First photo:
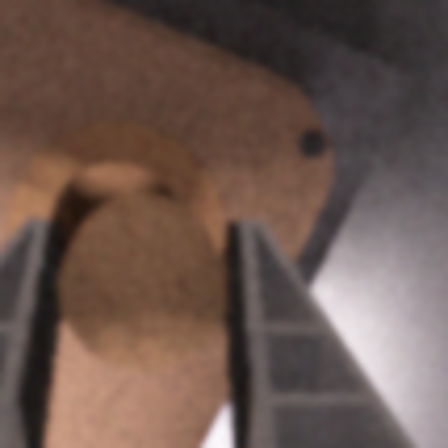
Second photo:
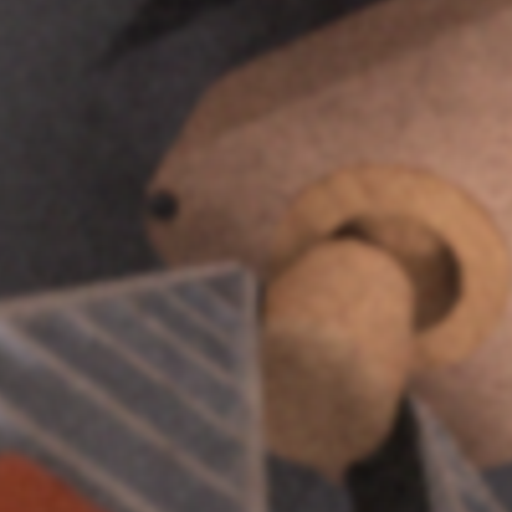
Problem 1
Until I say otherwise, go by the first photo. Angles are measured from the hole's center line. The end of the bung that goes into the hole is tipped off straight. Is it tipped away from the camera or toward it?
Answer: away
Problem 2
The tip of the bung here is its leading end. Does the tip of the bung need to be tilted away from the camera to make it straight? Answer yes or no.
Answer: no
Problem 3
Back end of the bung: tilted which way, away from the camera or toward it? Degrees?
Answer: Toward the camera, 3°
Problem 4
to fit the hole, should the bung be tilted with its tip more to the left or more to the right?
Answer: right
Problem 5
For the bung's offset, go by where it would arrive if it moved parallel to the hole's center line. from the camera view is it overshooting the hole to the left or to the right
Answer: to the right
